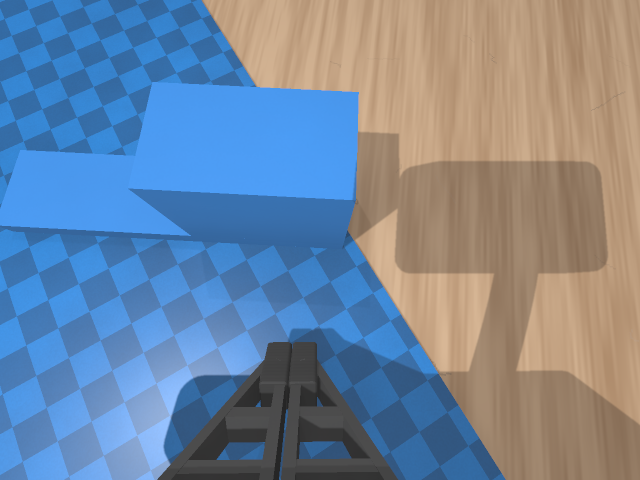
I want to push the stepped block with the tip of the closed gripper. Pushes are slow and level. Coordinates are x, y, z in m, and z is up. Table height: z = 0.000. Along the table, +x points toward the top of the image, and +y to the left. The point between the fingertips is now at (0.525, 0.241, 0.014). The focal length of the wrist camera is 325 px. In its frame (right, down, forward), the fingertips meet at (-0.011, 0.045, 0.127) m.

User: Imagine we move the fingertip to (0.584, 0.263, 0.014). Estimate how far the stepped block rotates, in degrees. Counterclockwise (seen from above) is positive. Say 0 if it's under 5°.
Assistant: 0
